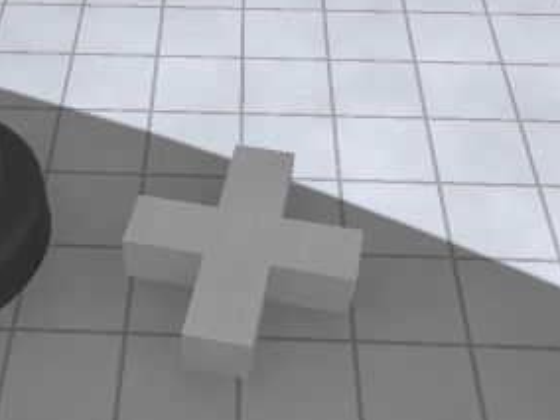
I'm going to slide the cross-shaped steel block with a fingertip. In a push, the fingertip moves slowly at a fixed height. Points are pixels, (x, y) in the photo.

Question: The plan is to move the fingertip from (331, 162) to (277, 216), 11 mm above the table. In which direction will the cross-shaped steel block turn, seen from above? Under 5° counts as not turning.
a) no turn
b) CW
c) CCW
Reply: c
